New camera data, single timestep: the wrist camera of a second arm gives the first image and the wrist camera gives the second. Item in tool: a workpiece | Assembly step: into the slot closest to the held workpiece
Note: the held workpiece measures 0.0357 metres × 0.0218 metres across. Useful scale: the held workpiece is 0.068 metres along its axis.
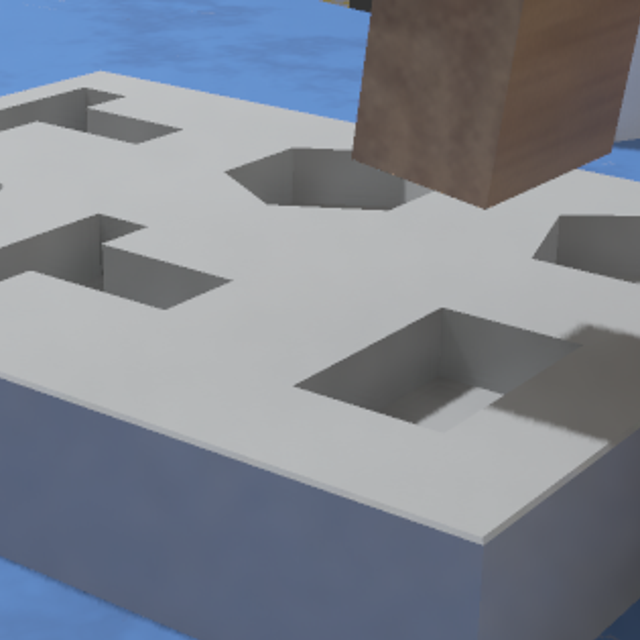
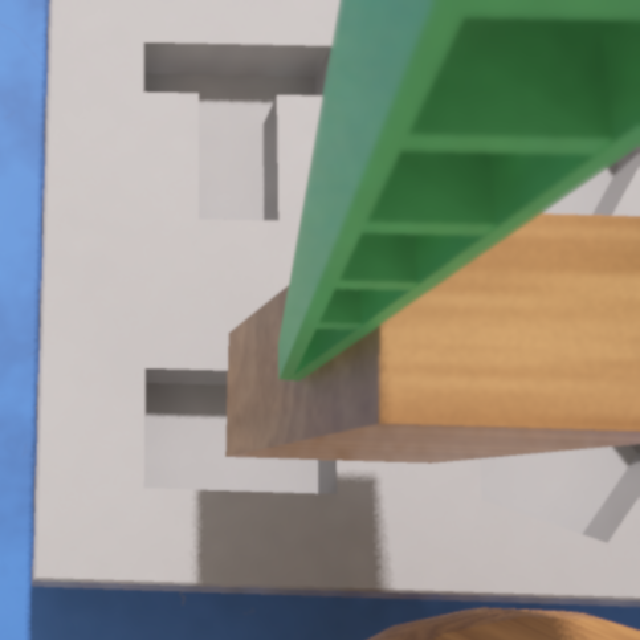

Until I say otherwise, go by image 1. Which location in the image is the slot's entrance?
(442, 364)
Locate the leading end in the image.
(485, 156)
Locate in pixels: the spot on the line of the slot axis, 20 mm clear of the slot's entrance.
(449, 232)
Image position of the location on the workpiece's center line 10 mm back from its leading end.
(498, 87)
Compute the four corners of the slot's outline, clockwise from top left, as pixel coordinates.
(292, 386), (441, 307), (583, 344), (443, 433)
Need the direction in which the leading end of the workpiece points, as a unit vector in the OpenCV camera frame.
[-0.13, 0.85, 0.51]
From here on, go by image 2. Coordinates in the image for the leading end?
(329, 398)
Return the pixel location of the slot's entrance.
(239, 430)
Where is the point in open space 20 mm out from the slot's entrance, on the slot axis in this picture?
(265, 407)
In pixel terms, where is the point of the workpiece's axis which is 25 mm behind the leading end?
(386, 378)
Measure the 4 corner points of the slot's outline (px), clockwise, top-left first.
(145, 368), (334, 373), (337, 493), (144, 487)
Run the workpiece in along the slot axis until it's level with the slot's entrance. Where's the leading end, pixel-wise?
(282, 432)
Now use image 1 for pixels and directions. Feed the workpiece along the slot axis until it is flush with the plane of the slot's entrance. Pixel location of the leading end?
(474, 347)
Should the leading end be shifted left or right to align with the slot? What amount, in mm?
4.6 mm left
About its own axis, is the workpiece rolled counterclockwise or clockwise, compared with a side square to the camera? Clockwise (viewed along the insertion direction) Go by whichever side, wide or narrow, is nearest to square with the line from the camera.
Clockwise
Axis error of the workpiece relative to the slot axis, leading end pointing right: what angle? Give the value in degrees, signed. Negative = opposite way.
-6.6
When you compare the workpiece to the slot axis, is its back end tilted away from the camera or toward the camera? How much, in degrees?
3.5 degrees toward
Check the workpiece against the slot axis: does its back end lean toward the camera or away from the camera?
Toward
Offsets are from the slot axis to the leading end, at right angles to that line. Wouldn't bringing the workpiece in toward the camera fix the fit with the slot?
Yes
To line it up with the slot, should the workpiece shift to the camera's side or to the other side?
the camera's side
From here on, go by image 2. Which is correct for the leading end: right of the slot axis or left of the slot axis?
Right
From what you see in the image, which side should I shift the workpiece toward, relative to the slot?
The left
